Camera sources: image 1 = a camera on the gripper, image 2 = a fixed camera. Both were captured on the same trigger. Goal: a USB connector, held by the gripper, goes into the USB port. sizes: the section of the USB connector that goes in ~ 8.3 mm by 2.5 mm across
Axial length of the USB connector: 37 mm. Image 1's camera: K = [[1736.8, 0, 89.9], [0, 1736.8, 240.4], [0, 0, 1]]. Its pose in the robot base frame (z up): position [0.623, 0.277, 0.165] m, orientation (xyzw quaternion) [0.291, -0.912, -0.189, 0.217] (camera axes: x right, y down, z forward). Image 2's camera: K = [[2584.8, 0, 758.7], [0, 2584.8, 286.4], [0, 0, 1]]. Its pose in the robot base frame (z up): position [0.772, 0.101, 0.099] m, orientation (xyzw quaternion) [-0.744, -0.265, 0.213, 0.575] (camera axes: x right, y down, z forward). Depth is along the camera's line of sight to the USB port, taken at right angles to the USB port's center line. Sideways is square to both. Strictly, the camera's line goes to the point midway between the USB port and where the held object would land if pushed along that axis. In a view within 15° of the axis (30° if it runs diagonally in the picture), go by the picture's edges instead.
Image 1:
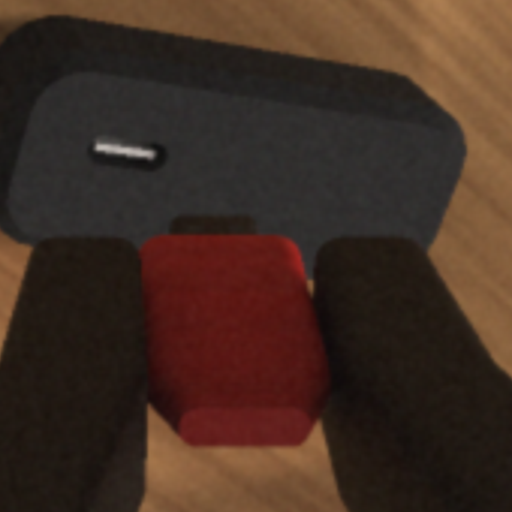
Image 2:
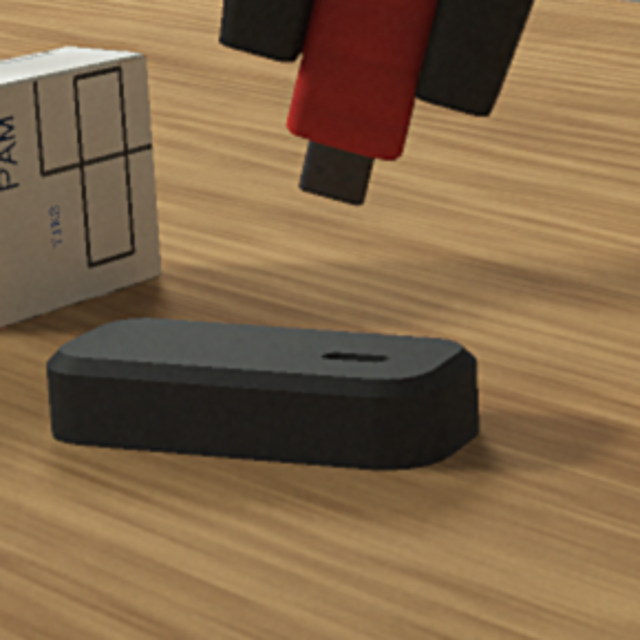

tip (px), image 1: (213, 226)
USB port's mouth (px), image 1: (127, 154)
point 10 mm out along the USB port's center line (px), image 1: (158, 197)
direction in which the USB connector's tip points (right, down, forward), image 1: [0.00, -0.42, 0.91]
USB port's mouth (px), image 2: (355, 357)
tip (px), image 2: (330, 196)
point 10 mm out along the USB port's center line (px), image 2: (351, 280)
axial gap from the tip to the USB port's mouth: 21.2 mm
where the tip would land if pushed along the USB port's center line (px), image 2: (339, 362)
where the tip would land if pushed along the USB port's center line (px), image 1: (142, 131)

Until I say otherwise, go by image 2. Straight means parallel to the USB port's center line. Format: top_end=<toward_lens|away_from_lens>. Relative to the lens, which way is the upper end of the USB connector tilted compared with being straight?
top_end=toward_lens

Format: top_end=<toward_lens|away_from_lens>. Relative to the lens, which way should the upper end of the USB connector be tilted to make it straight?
top_end=away_from_lens

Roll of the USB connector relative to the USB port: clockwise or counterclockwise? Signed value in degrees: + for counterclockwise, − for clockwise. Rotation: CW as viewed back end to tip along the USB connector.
16

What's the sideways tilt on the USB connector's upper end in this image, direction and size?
Right, 15°

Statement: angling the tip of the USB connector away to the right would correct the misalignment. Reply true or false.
true

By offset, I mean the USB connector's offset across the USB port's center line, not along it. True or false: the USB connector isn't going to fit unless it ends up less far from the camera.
False

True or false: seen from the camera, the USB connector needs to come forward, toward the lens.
False

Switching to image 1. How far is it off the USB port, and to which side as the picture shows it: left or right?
2.6 mm to the right

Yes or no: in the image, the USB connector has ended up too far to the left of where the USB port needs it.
No

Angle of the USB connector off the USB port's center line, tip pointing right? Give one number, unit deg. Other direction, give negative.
11

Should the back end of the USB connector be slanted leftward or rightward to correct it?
It should be slanted rightward.
